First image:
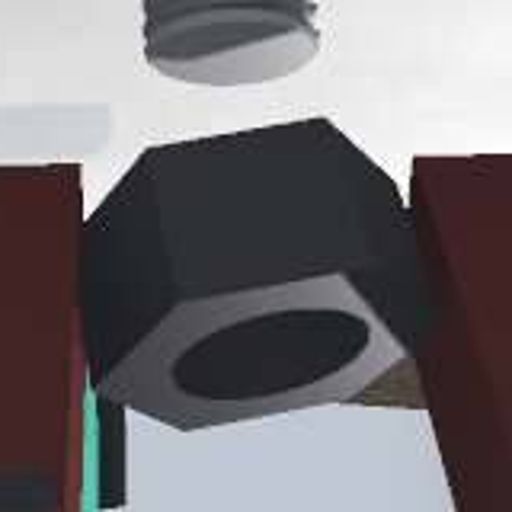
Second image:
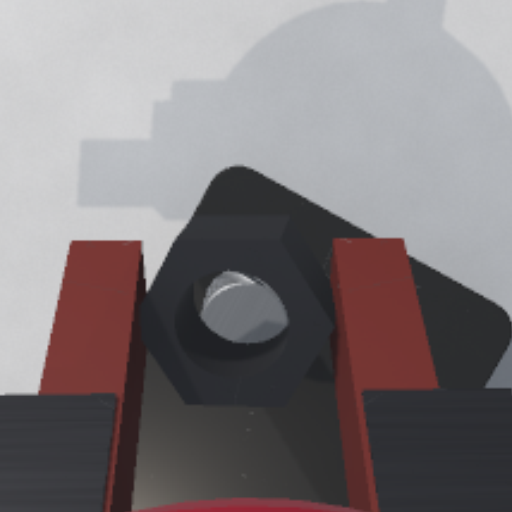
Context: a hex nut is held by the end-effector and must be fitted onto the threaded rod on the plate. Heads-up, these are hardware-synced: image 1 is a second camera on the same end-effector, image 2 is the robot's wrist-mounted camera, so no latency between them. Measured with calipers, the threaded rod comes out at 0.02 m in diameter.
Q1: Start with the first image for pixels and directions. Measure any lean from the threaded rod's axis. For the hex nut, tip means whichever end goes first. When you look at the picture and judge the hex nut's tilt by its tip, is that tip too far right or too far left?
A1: The tip is too far left.

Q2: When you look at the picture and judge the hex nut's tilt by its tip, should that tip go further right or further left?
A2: The tip should go further right.

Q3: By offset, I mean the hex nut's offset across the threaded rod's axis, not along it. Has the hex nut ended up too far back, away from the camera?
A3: Yes

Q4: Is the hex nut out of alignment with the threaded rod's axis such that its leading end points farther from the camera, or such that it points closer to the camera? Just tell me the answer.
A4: Farther

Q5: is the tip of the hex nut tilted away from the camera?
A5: yes
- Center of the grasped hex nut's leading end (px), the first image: (233, 209)
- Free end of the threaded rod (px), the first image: (231, 55)
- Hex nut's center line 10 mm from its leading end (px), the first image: (254, 293)
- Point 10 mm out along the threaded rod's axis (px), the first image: (237, 142)
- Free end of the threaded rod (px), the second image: (244, 327)
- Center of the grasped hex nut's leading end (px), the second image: (245, 294)
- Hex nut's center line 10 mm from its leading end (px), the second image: (237, 312)
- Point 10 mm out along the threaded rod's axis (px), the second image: (244, 333)
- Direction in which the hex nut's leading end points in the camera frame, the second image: [0.13, -0.34, 0.93]
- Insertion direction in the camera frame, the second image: [-0.03, -0.11, 0.99]
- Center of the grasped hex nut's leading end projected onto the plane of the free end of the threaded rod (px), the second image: (244, 287)
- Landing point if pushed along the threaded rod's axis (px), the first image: (226, 83)
